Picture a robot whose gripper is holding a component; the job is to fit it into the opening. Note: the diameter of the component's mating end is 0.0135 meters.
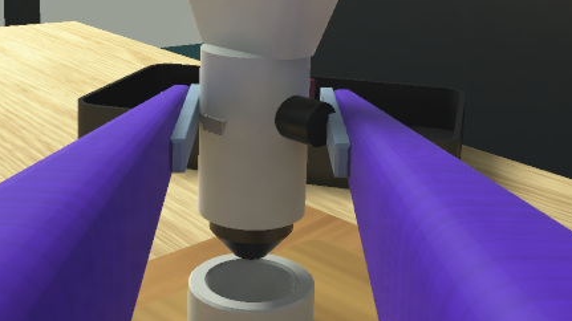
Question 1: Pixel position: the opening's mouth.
[251, 278]

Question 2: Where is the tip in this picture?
[250, 252]

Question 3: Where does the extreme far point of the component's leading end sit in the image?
[250, 244]

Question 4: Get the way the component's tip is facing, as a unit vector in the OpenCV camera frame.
[-0.02, 0.99, 0.14]

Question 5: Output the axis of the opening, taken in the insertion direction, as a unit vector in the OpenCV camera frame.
[-0.02, 0.99, 0.14]

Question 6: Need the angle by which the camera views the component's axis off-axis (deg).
65°

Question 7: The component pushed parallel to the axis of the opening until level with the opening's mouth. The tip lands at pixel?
[250, 264]

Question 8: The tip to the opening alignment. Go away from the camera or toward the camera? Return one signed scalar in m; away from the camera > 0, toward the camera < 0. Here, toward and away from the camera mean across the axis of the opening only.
-0.005

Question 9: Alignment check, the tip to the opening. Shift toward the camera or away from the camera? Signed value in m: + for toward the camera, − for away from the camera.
+0.005

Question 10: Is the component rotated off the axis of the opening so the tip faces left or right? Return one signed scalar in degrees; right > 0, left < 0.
0
